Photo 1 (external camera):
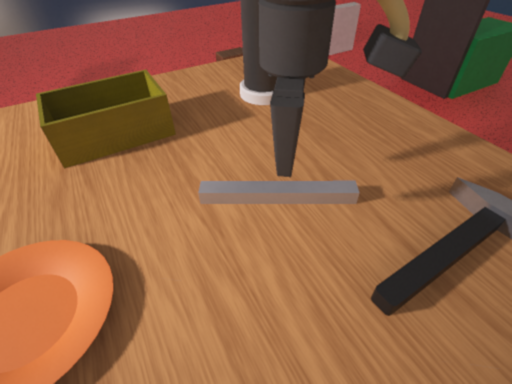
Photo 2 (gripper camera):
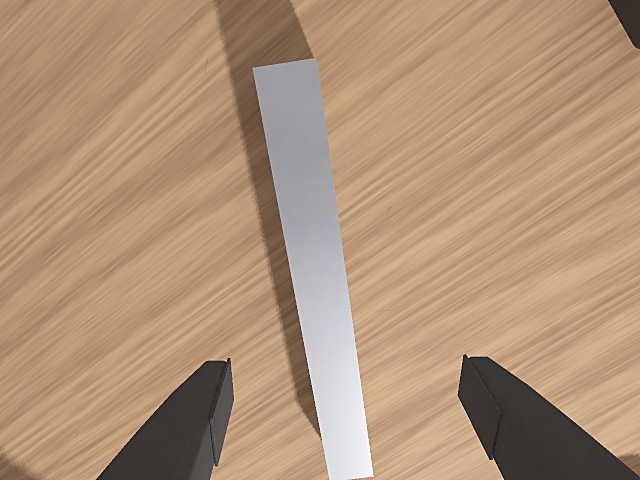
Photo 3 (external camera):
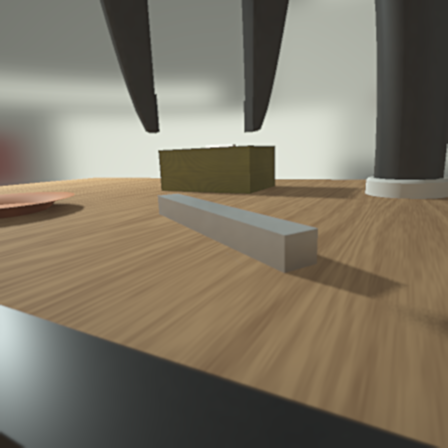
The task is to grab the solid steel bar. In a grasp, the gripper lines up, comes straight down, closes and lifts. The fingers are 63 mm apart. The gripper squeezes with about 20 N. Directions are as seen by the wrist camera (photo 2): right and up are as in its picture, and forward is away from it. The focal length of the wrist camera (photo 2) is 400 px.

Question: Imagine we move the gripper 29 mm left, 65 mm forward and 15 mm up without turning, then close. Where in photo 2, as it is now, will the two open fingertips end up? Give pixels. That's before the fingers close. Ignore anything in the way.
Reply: (198, 292) and (342, 291)

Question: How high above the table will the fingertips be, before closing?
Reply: 3 mm

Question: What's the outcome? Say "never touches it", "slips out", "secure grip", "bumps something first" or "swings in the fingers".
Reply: bumps something first

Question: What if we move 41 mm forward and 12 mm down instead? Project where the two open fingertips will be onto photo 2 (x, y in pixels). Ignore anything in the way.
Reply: (256, 372) and (422, 369)

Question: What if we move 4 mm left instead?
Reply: (217, 379) and (445, 375)
